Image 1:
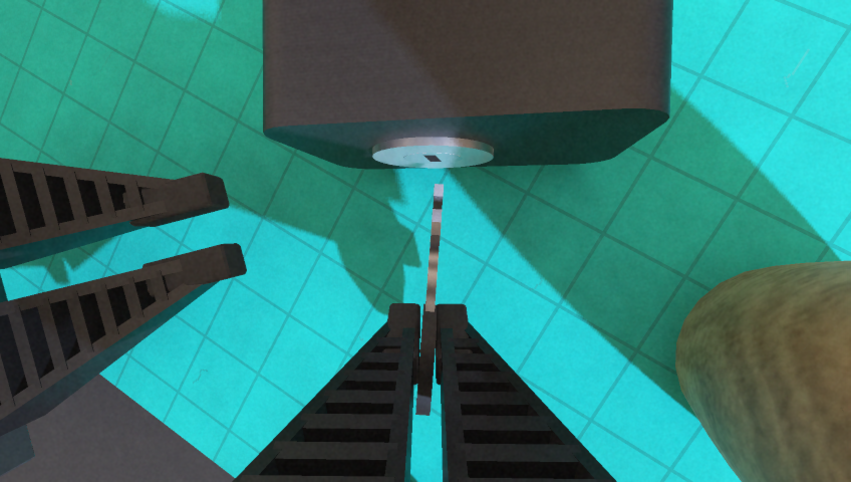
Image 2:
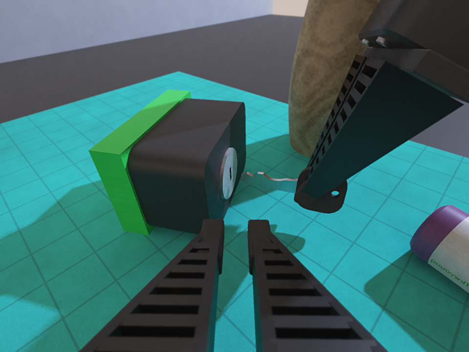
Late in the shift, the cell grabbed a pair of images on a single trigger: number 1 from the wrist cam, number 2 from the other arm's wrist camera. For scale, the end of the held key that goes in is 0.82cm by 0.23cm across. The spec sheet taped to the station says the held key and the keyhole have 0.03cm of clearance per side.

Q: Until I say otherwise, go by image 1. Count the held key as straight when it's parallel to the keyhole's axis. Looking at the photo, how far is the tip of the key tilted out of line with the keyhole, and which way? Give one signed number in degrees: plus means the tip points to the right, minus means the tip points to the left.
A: 4°

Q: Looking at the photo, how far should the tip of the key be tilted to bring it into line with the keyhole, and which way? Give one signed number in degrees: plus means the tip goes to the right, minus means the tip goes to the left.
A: -4°

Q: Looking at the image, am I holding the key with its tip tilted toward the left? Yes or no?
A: No

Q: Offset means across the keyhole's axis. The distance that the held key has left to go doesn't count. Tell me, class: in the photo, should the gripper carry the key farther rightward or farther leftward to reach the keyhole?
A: It should carry it farther leftward.

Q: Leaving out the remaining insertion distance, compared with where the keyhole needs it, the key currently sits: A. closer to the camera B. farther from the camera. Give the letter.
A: B
